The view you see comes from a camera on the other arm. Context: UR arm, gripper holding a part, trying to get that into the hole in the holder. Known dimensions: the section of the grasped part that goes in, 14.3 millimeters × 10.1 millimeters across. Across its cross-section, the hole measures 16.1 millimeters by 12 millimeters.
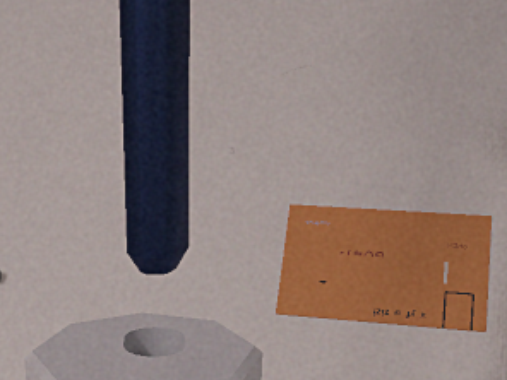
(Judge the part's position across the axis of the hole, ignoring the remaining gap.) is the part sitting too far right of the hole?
yes
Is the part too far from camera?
Yes
